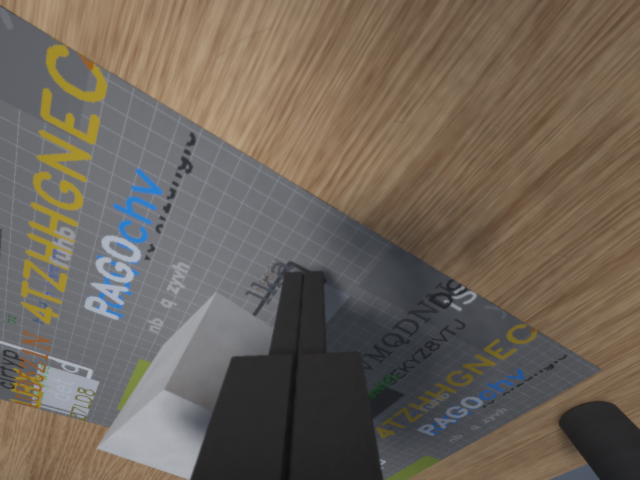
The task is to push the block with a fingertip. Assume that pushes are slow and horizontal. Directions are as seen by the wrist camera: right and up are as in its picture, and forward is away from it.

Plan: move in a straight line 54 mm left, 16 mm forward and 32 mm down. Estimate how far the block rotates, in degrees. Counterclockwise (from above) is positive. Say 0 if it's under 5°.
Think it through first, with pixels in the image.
The push goes from [304, 286] to [213, 336].
In the image, it goes mostly left.
The center of mass is at [210, 384]. Projected to the push's height, it's at [220, 356].
The push's line passes above the center of mass.
Pushing left, above the center of mass, turns it counterclockwise.
Answer: 39
